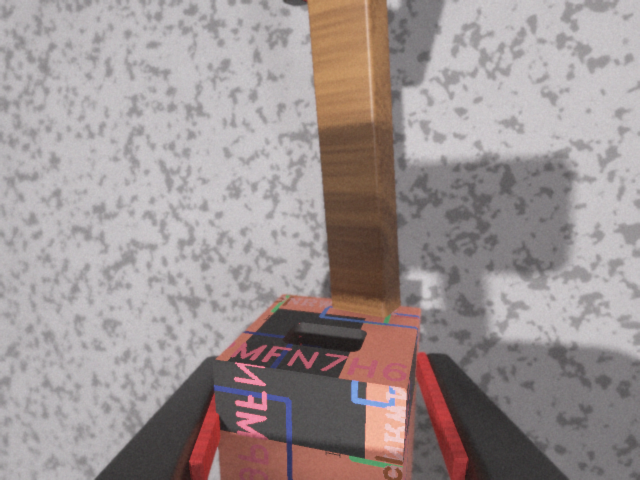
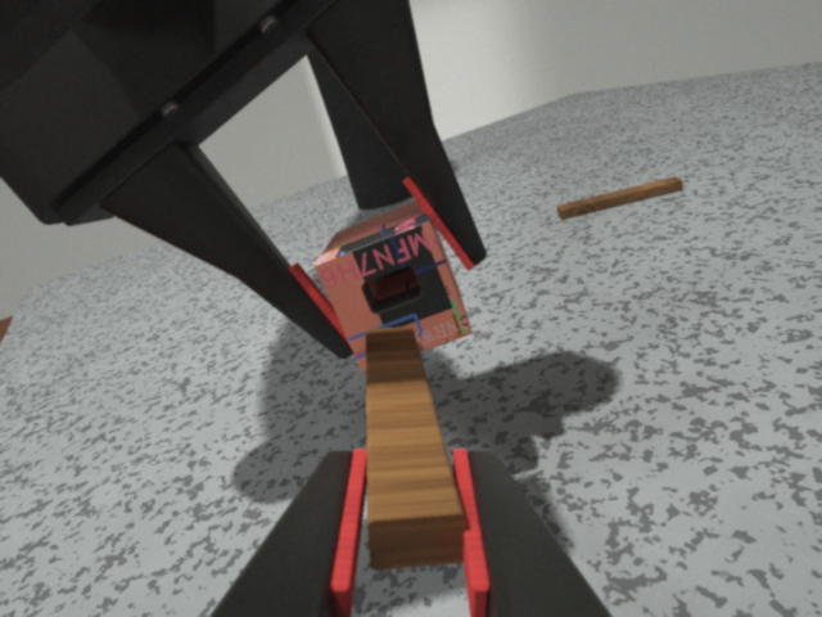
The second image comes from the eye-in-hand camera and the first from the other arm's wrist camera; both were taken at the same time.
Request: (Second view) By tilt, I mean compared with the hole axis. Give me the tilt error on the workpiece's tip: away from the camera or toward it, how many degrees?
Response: Away from the camera, 2°
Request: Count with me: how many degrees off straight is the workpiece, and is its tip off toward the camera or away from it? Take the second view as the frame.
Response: 2 degrees, away from the camera.
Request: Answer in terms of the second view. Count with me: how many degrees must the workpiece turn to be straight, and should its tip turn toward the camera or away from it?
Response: 2 degrees, toward the camera.
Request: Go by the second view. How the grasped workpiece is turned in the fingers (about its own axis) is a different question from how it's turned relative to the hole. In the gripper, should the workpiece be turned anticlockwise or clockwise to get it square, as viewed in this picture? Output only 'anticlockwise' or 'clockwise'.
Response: clockwise
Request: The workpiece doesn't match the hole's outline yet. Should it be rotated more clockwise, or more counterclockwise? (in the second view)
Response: It should be rotated more counterclockwise.
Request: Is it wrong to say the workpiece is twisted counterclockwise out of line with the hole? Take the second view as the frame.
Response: Yes
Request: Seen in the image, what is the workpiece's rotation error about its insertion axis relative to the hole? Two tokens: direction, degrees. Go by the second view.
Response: clockwise 19
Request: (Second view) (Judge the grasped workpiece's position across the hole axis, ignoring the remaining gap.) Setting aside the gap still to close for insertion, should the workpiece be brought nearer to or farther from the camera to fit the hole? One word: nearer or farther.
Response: nearer
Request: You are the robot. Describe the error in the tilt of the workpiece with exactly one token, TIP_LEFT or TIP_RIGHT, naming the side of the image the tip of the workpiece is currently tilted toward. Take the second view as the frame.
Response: TIP_LEFT
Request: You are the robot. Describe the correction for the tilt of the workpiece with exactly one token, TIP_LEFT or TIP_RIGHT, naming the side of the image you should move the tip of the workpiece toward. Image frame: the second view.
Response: TIP_RIGHT
